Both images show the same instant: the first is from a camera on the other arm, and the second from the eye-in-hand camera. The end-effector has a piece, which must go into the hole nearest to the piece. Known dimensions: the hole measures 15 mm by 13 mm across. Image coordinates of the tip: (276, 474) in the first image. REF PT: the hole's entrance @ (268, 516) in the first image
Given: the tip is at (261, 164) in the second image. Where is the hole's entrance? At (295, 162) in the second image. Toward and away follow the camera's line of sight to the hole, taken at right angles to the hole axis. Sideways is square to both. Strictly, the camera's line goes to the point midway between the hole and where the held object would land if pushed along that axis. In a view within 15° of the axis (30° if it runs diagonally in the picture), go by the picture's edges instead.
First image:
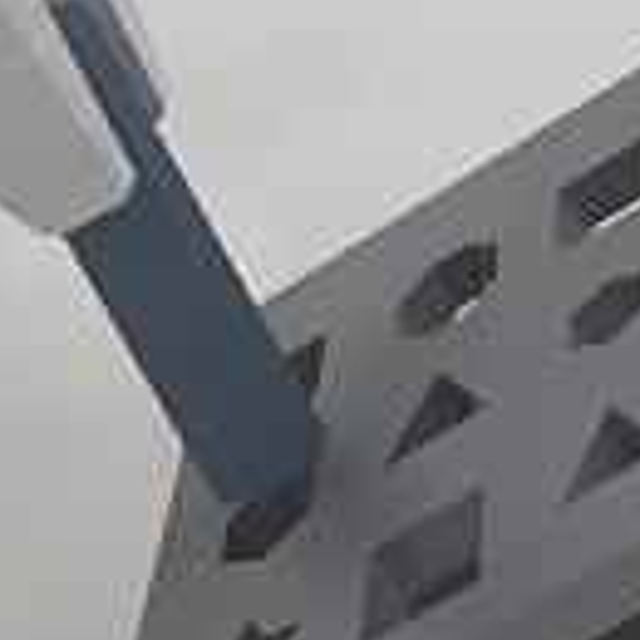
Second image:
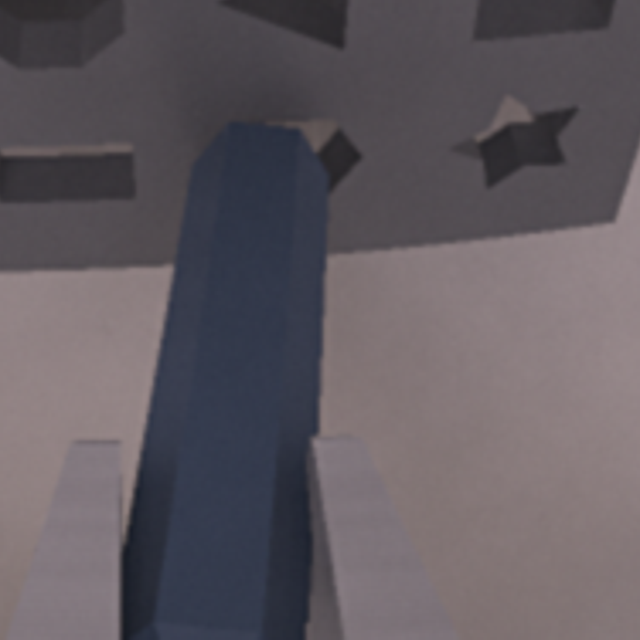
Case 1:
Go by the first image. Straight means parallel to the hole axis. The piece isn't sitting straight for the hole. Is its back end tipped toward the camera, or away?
Away
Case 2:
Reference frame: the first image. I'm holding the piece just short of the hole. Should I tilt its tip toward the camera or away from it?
Away from the camera.
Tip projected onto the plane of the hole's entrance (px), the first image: (286, 485)
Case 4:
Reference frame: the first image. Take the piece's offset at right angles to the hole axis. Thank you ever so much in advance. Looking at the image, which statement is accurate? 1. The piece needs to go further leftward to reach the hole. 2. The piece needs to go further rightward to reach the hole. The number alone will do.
1
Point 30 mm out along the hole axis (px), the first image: (102, 343)
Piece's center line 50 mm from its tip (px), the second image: (217, 556)
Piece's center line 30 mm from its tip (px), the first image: (155, 261)
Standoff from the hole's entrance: 1.9 mm
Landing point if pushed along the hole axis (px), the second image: (259, 152)
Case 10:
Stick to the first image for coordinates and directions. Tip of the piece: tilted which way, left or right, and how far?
12° to the left
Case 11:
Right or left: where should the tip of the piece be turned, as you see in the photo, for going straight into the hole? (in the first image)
right
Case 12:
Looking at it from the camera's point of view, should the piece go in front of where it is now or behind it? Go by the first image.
front
